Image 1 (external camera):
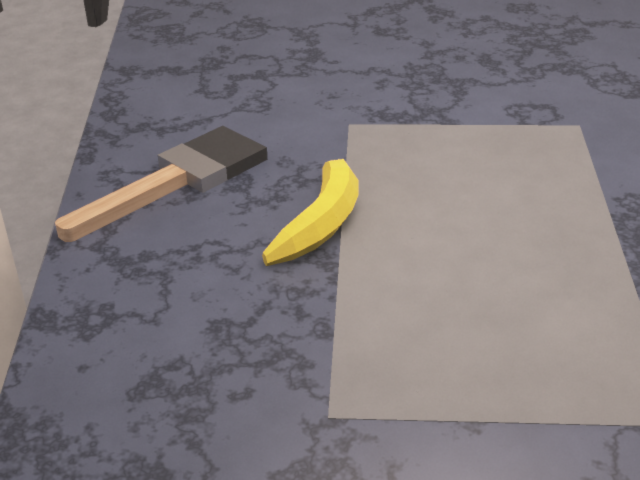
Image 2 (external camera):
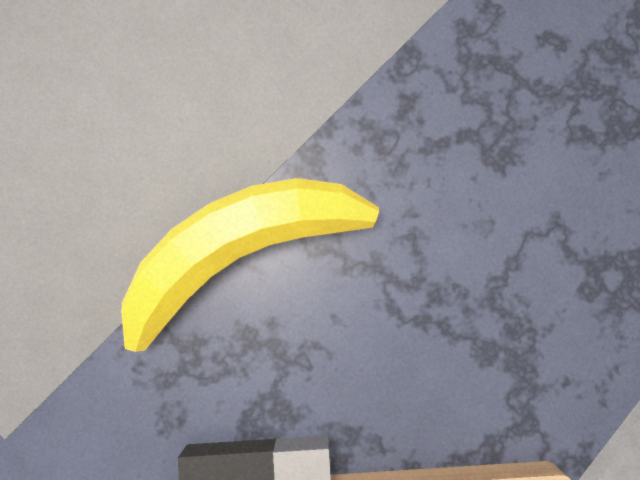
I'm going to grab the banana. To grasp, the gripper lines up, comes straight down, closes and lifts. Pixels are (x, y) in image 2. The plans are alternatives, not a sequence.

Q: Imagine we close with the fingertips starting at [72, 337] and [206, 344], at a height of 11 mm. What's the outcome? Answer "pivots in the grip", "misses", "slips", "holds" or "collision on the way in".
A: slips

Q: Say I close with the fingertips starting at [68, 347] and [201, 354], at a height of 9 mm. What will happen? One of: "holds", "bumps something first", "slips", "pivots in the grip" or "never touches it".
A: slips
